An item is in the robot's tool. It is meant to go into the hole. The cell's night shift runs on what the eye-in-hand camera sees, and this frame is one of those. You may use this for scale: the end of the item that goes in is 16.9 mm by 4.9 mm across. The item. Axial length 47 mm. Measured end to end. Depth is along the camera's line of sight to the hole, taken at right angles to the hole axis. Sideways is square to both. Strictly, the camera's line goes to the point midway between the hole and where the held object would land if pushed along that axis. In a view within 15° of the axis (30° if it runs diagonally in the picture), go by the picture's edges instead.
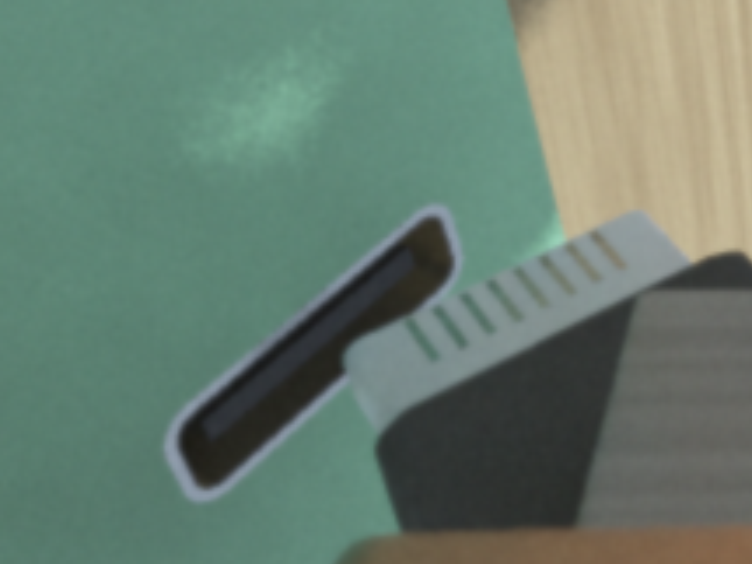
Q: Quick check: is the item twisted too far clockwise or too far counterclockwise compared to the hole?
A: clockwise
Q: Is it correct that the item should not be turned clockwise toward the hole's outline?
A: Yes
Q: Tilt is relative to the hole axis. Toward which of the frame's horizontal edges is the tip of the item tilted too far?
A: Toward the top edge
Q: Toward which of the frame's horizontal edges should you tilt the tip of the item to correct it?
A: Toward the bottom edge
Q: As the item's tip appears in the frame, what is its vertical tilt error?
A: Tip tilted up
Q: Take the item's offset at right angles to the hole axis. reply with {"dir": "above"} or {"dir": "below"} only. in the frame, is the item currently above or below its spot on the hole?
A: {"dir": "above"}
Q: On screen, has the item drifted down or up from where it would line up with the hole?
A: Up
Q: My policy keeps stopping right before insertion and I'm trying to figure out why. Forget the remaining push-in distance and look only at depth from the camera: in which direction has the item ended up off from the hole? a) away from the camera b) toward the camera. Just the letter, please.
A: a
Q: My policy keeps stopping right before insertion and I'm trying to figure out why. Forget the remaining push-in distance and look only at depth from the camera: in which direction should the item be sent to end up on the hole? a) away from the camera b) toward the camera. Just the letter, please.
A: b
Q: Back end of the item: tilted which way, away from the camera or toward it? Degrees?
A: Toward the camera, 11°
